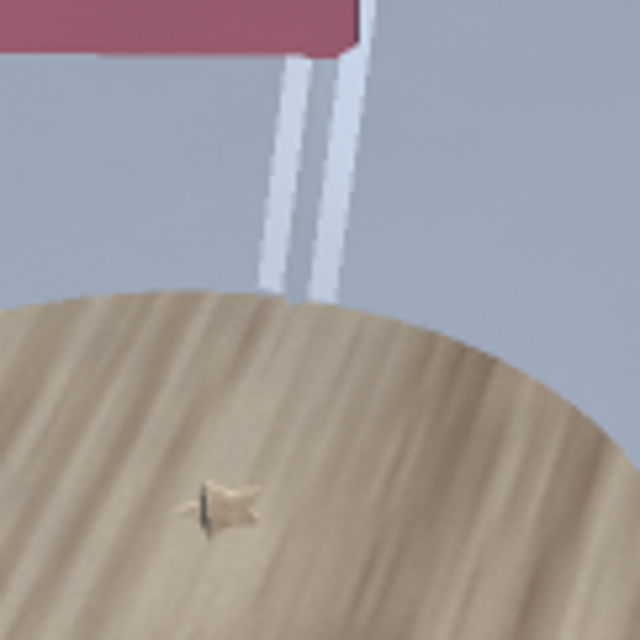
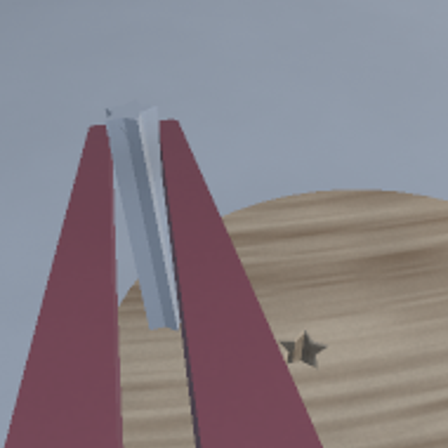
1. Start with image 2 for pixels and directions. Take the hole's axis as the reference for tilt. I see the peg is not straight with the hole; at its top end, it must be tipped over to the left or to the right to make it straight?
It must be tipped to the right.
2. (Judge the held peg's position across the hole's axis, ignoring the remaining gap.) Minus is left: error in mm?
-24.6 mm
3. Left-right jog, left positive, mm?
-24.6 mm
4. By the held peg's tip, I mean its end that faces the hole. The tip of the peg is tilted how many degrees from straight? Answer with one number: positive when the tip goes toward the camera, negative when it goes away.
+7°
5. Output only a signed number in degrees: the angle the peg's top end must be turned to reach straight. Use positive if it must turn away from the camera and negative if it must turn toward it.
-7
